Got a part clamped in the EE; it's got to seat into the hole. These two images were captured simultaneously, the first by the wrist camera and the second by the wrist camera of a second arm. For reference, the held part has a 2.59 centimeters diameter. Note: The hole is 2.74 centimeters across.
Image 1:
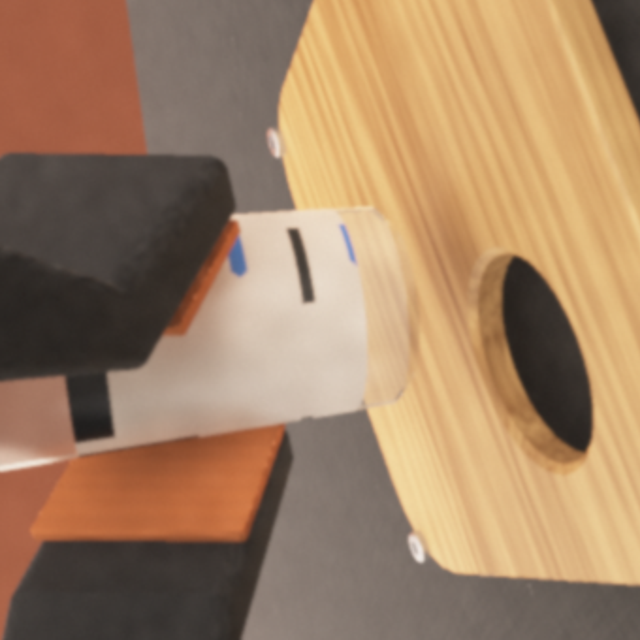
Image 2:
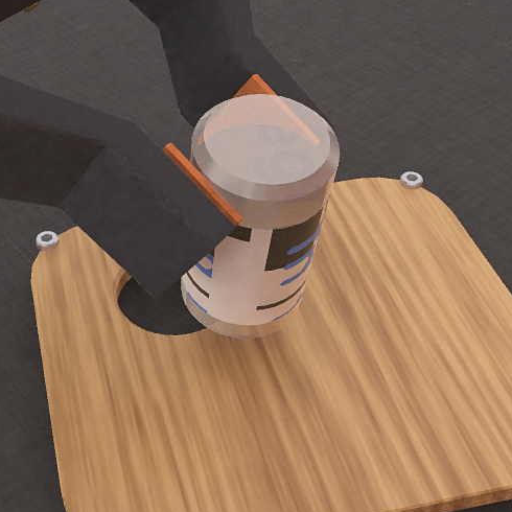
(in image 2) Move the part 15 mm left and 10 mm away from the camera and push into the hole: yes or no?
No. Tilt the part's back end 4 degrees left and 9 degrees away from the camera, pivoting on its leading end. Then make that move, and guide it straight in.
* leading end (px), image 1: [393, 303]
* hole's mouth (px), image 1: [524, 362]
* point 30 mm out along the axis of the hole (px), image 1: [286, 447]
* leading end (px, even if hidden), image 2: [240, 292]
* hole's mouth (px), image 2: [174, 288]
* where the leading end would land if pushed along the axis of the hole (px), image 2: [238, 321]
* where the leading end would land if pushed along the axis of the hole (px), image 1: [455, 285]

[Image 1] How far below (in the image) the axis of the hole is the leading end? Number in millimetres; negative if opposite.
-12

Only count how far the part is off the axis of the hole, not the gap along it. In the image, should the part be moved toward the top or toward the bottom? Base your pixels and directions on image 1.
Bottom
